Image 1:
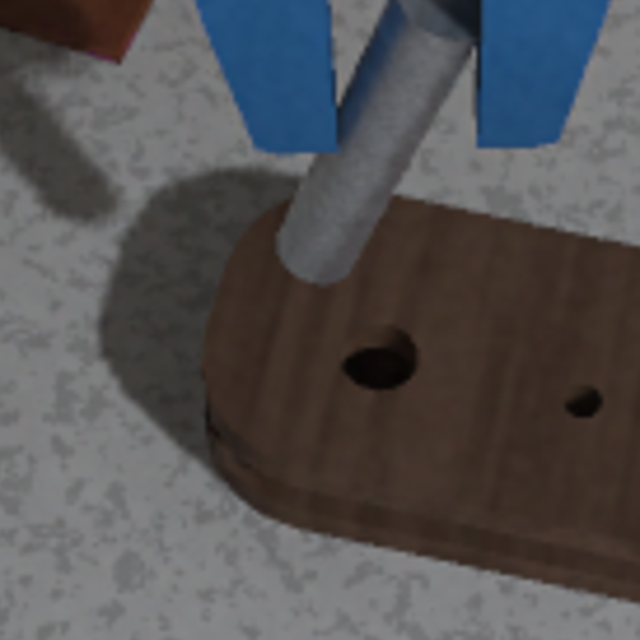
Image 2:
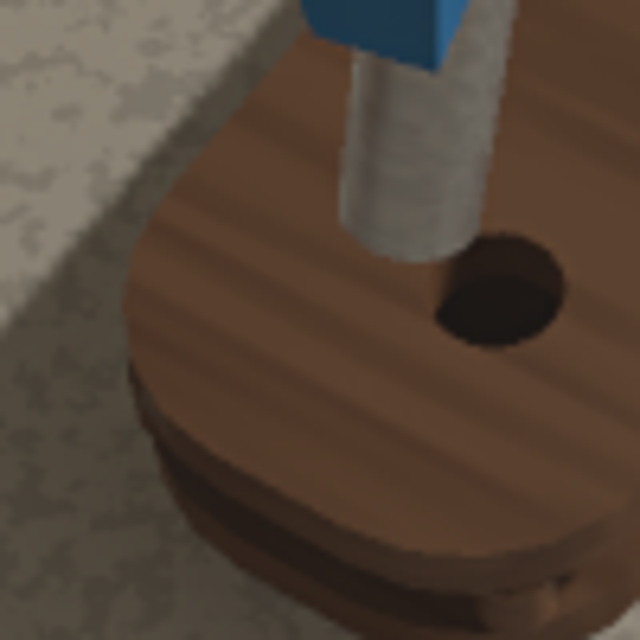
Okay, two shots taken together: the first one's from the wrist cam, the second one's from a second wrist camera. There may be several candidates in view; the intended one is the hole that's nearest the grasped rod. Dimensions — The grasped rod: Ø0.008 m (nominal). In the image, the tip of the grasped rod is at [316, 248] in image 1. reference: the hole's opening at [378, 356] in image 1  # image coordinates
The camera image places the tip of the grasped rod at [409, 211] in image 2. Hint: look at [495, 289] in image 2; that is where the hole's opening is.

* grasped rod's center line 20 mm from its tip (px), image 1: [375, 131]
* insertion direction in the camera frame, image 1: [-0.06, 0.38, 0.92]
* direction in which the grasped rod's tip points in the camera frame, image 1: [-0.30, 0.29, 0.91]
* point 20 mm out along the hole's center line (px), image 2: [482, 78]
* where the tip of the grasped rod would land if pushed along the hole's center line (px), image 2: [425, 374]
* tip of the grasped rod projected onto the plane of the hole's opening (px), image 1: [312, 341]
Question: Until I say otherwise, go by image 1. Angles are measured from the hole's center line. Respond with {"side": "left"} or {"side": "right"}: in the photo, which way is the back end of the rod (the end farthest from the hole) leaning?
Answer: {"side": "right"}
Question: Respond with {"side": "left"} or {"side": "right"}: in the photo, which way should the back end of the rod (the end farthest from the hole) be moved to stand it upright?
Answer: {"side": "left"}
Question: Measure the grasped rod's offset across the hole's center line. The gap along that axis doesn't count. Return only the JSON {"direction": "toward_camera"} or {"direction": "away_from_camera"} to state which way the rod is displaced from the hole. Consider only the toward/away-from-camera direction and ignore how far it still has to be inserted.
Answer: {"direction": "away_from_camera"}
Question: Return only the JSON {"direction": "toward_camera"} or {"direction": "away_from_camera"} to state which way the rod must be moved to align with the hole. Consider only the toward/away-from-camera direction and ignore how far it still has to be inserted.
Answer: {"direction": "toward_camera"}
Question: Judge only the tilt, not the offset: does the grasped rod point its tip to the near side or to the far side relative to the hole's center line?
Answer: far side
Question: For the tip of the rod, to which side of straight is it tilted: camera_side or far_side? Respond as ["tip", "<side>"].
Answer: ["tip", "far_side"]
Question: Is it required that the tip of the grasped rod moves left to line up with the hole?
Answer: no
